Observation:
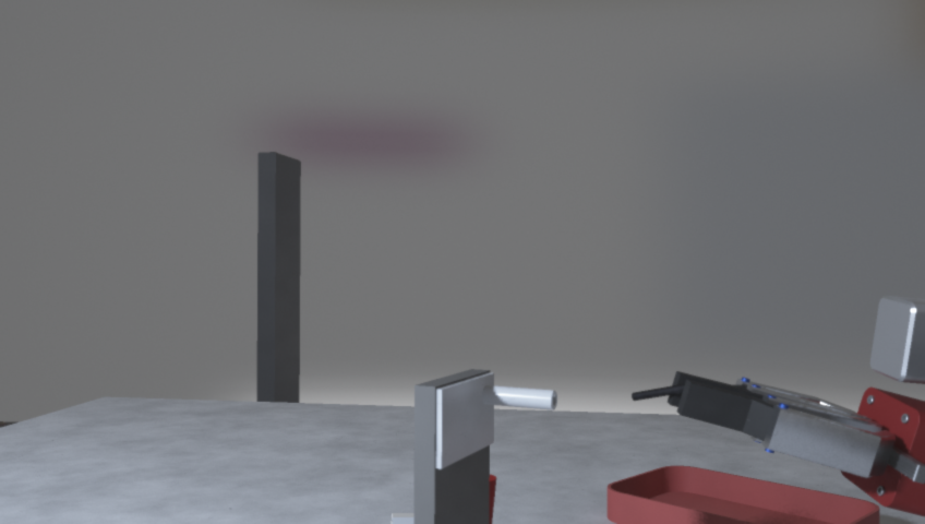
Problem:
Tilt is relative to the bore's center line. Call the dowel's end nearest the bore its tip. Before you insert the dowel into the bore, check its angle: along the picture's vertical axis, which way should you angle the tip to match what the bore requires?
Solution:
Up

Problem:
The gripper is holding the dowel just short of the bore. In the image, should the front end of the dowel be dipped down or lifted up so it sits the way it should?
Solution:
up

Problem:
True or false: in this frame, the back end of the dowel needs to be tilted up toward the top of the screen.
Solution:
False

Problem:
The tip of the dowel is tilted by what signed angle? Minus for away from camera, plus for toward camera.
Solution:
-31°

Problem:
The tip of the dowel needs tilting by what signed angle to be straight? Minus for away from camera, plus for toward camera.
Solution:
+31°

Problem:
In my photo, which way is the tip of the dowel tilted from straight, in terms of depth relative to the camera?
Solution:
Away from the camera

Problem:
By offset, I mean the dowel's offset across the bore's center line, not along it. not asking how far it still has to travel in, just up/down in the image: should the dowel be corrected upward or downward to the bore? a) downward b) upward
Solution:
a

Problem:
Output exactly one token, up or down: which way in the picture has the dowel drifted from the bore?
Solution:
up

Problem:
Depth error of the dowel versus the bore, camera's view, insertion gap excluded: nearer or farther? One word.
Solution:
farther

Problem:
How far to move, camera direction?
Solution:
20 mm toward the camera.
